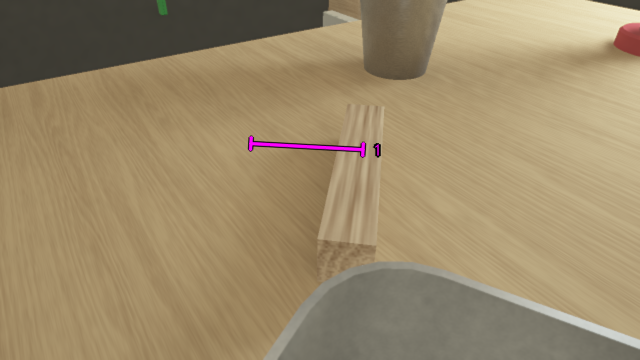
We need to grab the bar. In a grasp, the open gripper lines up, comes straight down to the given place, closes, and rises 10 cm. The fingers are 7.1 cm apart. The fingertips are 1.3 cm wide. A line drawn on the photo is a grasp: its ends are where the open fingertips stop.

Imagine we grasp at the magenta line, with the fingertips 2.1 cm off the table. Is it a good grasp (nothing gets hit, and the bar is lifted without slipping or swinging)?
No
